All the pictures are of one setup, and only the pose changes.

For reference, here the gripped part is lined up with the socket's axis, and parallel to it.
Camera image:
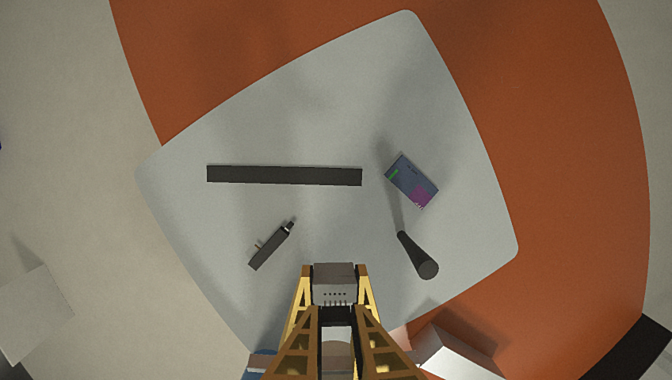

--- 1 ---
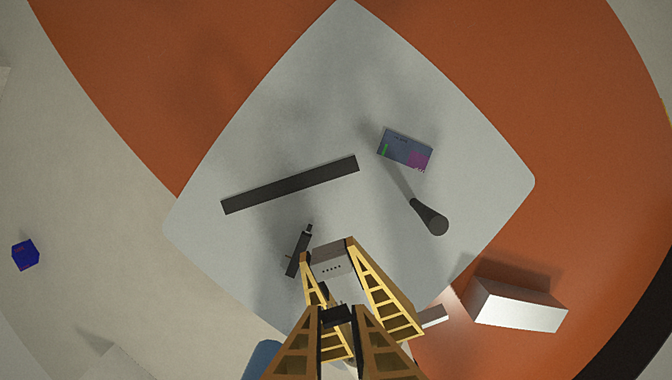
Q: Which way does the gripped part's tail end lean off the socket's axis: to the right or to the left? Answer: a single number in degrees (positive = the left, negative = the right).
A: -9.7

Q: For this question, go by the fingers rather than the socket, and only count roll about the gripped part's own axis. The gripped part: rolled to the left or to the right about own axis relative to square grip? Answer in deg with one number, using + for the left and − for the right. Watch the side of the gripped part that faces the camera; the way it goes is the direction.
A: 14.4
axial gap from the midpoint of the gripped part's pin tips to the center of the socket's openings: 29.5 mm

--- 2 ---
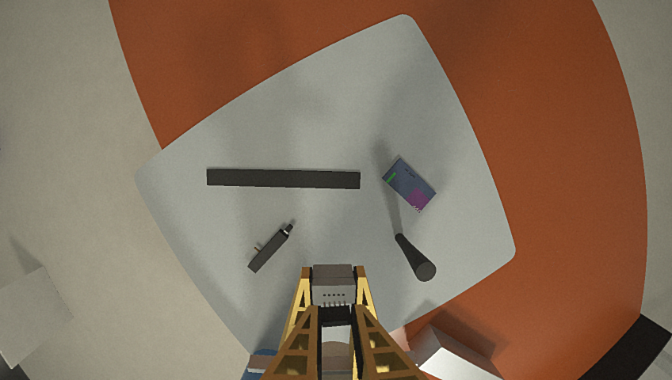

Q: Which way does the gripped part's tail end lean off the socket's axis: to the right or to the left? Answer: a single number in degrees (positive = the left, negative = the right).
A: -1.5

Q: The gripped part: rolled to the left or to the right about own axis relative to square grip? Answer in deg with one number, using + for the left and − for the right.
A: 3.3
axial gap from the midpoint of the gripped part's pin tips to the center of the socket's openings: 9.2 mm

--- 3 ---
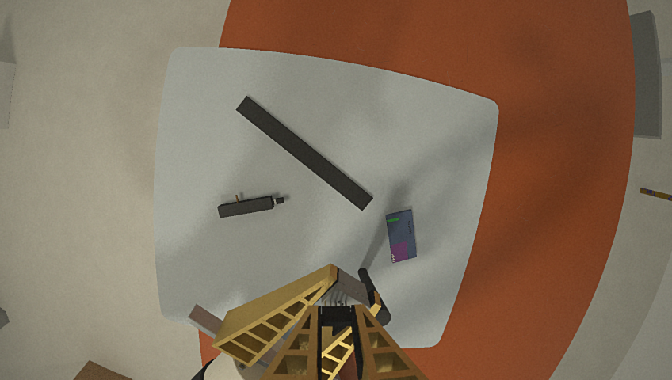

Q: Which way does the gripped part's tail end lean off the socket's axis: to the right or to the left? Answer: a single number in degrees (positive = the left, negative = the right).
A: 0.5

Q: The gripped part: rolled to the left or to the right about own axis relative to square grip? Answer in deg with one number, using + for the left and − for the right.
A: 0.0
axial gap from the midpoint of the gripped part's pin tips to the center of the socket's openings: 0.5 mm

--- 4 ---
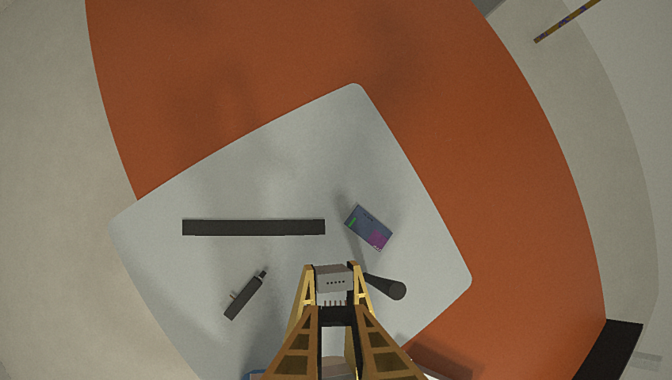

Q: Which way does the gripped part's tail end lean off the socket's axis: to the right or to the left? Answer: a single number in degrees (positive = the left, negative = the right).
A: 11.6

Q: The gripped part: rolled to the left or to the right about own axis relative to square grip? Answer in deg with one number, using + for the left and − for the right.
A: 0.0
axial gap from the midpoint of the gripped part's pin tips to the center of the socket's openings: 34.5 mm
